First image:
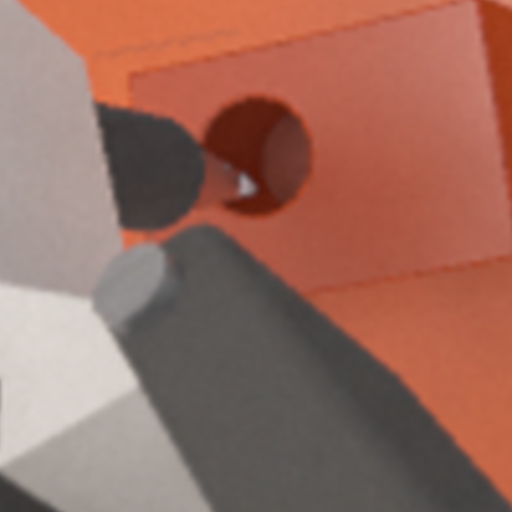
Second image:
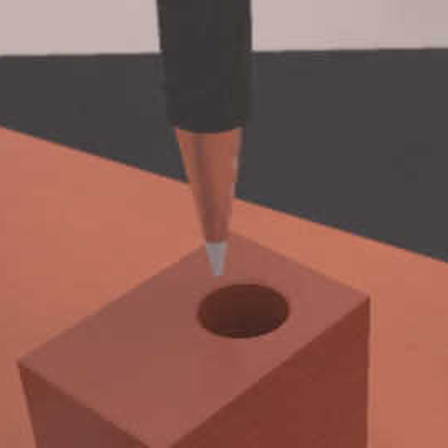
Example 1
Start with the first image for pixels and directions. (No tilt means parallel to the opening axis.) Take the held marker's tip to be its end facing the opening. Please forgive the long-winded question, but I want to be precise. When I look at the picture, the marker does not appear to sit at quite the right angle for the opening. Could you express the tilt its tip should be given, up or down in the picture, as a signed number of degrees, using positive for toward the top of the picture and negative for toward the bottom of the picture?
+2.6°
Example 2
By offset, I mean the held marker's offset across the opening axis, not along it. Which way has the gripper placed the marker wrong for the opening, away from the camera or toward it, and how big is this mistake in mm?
Toward the camera, 1.9 mm.
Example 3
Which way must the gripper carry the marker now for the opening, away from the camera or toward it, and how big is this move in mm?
Away from the camera, 1.9 mm.
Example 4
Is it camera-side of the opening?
Yes.
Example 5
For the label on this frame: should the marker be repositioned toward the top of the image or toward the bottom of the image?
Top
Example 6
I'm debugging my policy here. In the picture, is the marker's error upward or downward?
Downward
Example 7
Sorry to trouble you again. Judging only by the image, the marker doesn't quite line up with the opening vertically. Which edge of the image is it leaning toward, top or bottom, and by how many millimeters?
Bottom, 3.7 mm
